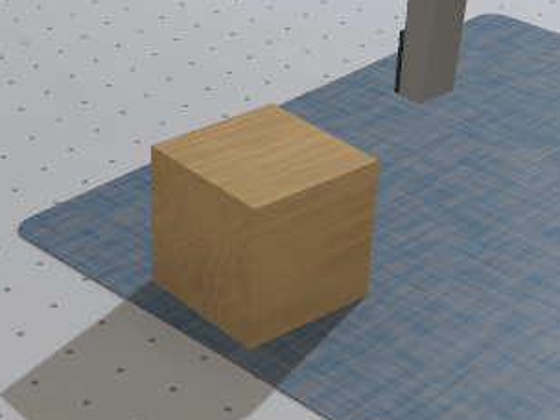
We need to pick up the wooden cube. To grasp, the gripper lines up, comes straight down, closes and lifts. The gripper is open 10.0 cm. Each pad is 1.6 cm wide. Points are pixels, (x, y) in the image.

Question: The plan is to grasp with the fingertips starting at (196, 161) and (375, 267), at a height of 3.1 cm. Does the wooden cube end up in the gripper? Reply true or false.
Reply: true
